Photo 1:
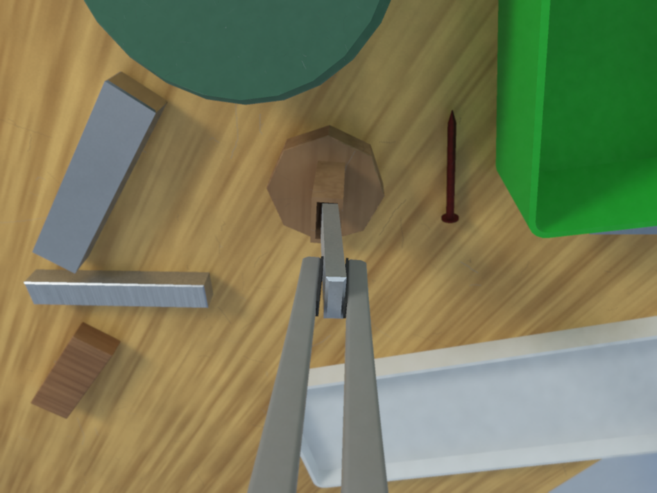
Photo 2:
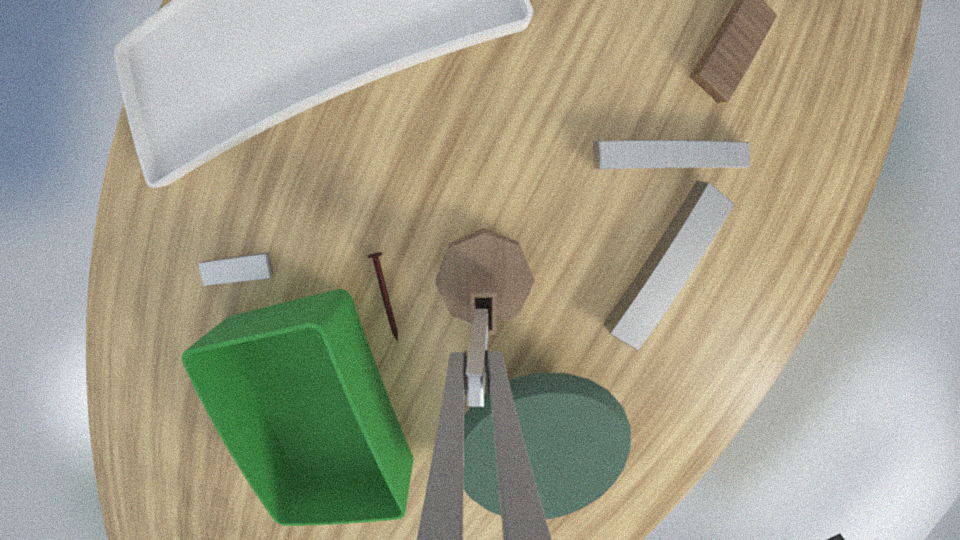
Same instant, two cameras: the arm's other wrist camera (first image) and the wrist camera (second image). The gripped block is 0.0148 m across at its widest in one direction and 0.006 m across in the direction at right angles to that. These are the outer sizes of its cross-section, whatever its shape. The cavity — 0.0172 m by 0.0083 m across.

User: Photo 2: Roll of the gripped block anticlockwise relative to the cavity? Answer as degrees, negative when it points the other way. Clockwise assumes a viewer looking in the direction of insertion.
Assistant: 0
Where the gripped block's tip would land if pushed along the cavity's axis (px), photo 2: (481, 319)
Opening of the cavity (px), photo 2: (483, 314)
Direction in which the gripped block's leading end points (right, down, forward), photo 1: [-0.03, -0.48, 0.88]
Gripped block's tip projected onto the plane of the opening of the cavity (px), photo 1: (329, 215)
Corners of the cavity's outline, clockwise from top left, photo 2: (474, 297), (492, 297), (492, 330), (475, 331)
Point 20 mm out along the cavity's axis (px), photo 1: (323, 249)
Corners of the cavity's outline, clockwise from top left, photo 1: (316, 201), (337, 203), (335, 240), (315, 238)
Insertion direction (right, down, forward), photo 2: [-0.03, -0.27, 0.96]
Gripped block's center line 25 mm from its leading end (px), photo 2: (478, 350)
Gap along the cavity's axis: 3.4 mm
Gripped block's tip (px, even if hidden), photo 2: (481, 322)
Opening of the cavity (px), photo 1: (326, 221)
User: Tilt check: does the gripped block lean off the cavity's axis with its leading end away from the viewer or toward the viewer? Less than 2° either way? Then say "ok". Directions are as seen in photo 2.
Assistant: Toward
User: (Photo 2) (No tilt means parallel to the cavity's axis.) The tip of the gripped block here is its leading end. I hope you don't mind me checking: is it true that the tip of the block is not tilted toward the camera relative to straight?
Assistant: No
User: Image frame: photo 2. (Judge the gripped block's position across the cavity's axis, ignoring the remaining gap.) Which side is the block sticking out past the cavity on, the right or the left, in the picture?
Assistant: left
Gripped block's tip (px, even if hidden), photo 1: (329, 220)
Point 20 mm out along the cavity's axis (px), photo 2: (485, 331)
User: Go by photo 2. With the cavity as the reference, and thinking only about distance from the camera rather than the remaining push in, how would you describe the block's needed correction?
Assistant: Closer to the camera
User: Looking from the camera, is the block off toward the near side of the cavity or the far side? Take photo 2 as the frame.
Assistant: Far side
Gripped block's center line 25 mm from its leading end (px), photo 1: (331, 251)
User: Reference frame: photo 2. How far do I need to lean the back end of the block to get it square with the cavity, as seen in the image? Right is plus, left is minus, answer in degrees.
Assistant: 5°
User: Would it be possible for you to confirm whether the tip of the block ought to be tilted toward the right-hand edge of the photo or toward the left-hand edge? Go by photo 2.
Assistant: It ought to be tilted toward the left-hand edge.
